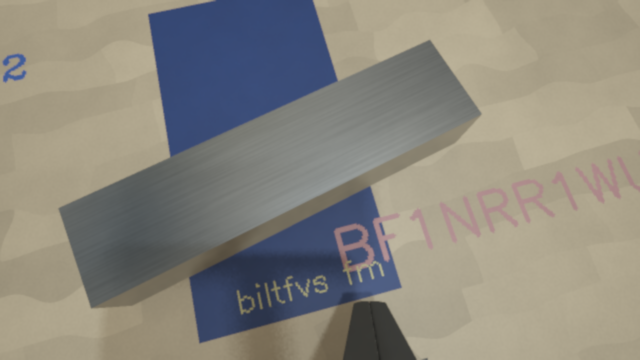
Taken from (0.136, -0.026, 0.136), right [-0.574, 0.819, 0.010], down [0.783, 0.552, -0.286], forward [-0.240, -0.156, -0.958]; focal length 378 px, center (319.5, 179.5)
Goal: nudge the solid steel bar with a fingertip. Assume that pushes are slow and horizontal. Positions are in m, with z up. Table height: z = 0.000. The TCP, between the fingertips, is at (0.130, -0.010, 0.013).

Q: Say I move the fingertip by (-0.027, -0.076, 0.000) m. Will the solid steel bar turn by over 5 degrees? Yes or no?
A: Yes
